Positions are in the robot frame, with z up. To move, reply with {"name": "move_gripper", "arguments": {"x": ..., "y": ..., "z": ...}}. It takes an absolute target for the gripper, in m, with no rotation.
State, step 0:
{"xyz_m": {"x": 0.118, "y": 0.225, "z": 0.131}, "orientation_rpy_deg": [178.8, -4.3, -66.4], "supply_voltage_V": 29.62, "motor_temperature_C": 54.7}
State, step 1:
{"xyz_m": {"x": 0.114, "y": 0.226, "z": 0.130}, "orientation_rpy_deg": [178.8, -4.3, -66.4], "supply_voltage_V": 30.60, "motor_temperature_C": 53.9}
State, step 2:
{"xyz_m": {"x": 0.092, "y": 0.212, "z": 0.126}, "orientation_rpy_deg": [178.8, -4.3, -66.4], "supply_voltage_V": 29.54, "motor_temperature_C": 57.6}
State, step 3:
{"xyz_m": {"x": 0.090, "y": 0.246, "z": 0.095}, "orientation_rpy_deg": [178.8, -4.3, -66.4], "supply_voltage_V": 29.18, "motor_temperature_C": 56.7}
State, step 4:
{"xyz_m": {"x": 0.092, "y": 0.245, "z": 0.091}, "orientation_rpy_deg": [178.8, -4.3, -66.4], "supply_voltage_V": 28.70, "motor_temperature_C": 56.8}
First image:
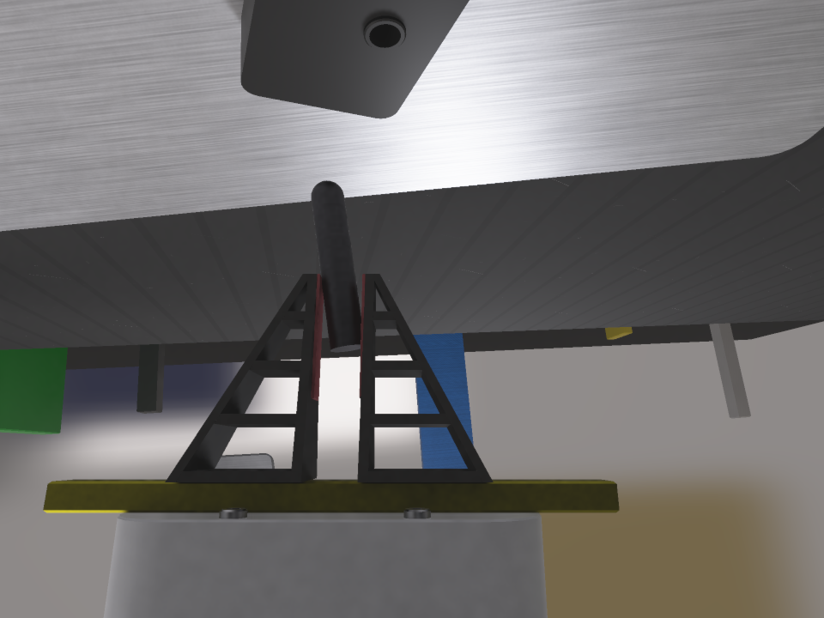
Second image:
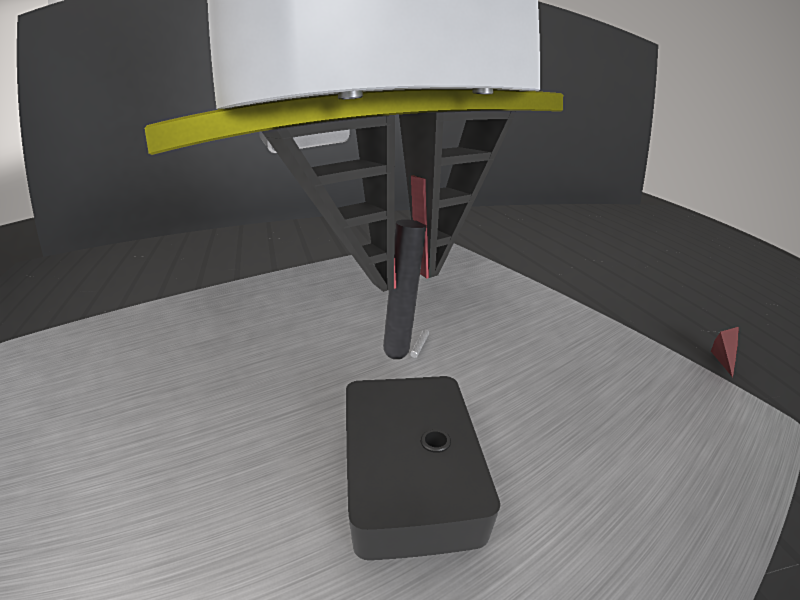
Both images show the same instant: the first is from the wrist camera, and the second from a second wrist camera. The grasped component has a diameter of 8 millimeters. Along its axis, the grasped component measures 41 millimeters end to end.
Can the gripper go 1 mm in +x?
{"name": "move_gripper", "arguments": {"x": 0.093, "y": 0.245, "z": 0.091}}

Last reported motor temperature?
56.8 C

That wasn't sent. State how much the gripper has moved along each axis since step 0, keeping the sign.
{"x": -0.026, "y": 0.020, "z": -0.040}

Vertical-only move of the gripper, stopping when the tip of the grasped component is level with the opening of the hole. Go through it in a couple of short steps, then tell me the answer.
Now at {"x": 0.092, "y": 0.245, "z": 0.091}
Move by {"x": 0.000, "y": 0.000, "z": -0.043}
x: 0.092 + 0.000 = 0.092
y: 0.245 + 0.000 = 0.245
z: 0.091 - 0.043 = 0.048
So: {"name": "move_gripper", "arguments": {"x": 0.092, "y": 0.245, "z": 0.048}}
